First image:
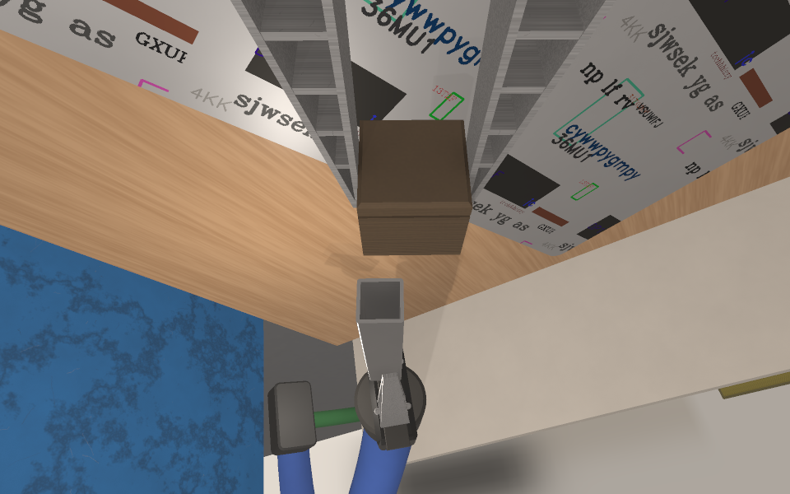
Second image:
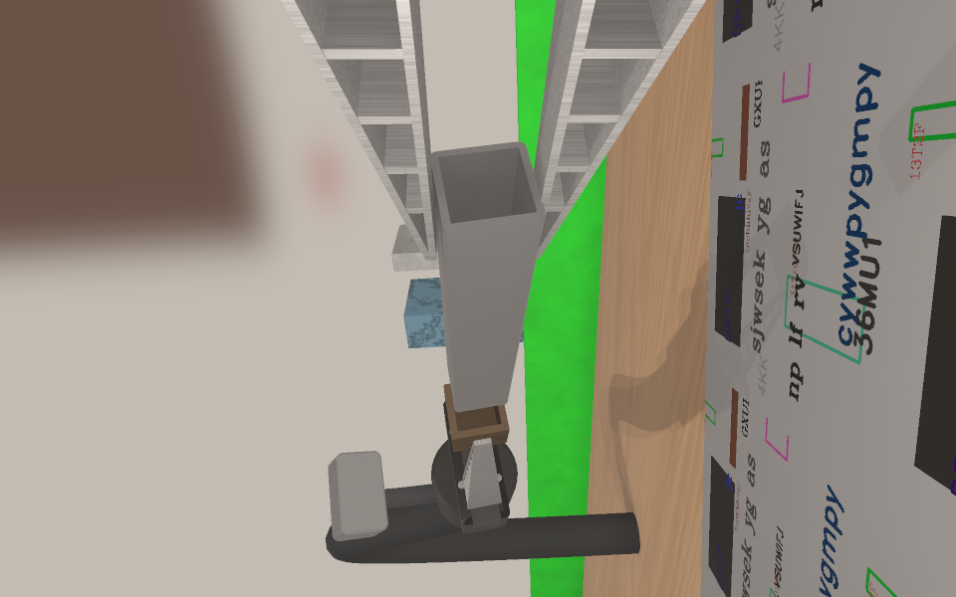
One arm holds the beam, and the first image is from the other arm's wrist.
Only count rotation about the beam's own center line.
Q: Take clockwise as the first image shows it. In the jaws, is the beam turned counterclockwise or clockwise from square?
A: clockwise

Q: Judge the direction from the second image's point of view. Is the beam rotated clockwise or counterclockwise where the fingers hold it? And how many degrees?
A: 8.5° counterclockwise

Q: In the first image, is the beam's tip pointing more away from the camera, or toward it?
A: toward

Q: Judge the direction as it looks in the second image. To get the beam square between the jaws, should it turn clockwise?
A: yes
